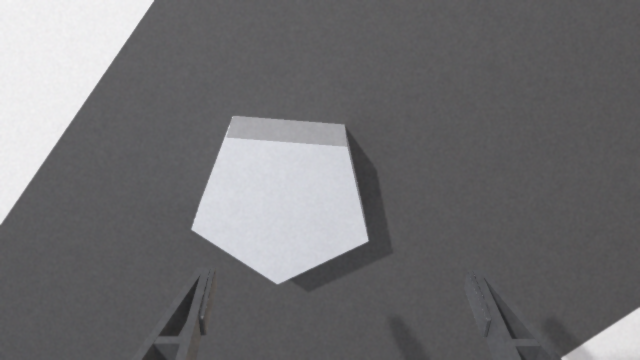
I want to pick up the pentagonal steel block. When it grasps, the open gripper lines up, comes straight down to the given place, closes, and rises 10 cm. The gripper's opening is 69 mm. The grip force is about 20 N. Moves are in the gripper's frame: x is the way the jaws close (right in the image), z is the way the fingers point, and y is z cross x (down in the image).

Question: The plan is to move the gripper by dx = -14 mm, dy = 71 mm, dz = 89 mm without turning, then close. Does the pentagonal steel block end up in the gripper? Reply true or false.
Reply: false

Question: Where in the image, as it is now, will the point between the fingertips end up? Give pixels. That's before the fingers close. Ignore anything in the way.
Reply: [296, 268]

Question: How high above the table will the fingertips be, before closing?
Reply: 11 mm

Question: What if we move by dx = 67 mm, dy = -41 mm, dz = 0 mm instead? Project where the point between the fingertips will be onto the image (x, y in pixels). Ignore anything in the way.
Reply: [626, 147]

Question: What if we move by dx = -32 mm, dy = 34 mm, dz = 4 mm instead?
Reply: [234, 351]

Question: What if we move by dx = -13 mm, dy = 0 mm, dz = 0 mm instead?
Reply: [295, 277]

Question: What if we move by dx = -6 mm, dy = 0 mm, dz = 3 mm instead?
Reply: [321, 269]
